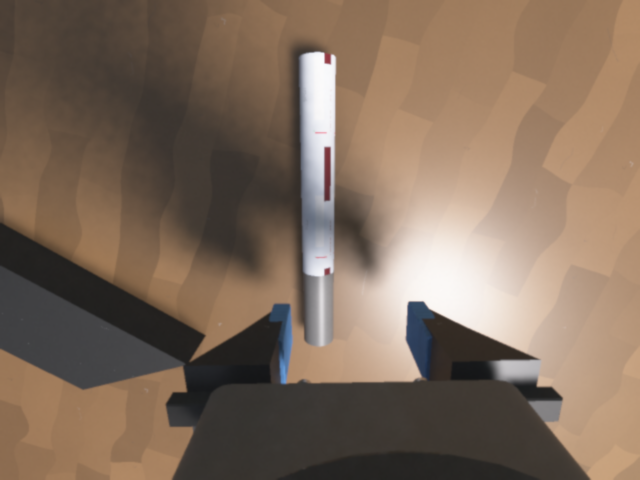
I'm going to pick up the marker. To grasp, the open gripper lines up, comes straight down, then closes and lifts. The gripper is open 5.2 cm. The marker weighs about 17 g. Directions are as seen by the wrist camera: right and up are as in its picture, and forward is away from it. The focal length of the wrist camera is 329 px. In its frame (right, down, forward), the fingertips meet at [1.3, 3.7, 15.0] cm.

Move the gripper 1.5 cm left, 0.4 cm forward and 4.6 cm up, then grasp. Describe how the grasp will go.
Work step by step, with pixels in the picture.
Open fingertips: [260, 221] and [372, 219]
Their height above the table: 2.0 cm
Way in: clear.
Between the pads: nothing. They close 0.4 cm short of it.
Answer: The fingers miss it, and close on air.

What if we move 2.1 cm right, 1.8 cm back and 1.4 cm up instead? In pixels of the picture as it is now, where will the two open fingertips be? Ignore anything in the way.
[340, 300] and [470, 297]
